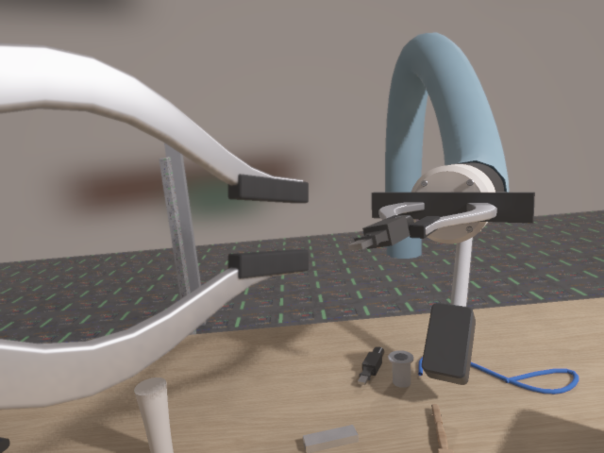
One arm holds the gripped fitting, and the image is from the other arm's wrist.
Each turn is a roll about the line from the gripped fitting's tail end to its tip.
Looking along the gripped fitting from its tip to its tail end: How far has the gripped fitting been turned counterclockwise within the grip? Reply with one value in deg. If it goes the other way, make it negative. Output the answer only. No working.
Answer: 11.9

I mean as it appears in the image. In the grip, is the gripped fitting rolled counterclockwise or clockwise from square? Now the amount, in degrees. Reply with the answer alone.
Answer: 11.9° counterclockwise

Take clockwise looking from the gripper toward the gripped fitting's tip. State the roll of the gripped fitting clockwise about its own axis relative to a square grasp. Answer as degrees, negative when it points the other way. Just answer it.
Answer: 11.9
